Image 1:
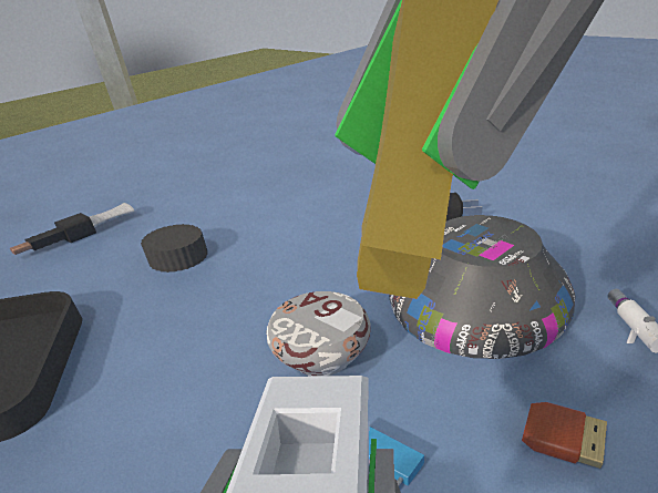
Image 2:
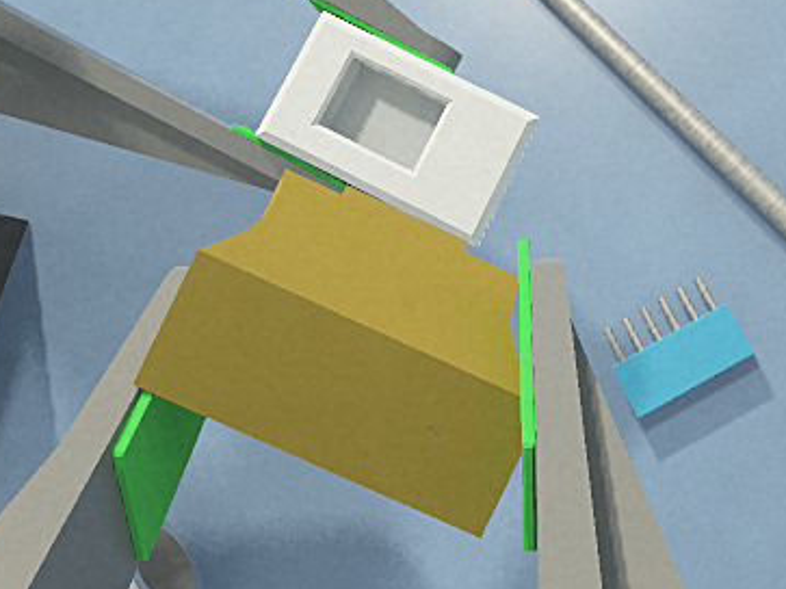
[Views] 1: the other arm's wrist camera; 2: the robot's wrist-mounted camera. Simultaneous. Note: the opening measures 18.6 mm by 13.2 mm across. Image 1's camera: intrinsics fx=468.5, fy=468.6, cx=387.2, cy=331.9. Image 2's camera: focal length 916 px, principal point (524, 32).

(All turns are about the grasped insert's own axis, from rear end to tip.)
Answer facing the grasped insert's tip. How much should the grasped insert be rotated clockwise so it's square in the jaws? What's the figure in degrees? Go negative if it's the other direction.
+27
